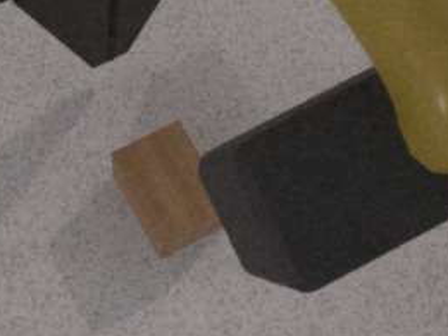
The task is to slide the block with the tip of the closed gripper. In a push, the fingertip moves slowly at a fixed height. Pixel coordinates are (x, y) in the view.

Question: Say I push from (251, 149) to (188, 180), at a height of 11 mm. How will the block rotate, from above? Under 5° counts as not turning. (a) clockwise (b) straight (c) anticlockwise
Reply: b
